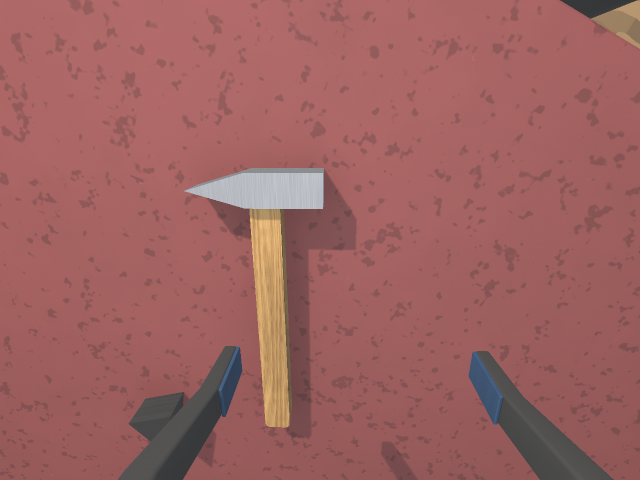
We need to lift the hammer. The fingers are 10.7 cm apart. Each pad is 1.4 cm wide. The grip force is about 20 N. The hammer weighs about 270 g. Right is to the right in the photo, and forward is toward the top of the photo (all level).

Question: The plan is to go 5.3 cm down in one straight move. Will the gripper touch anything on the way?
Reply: No
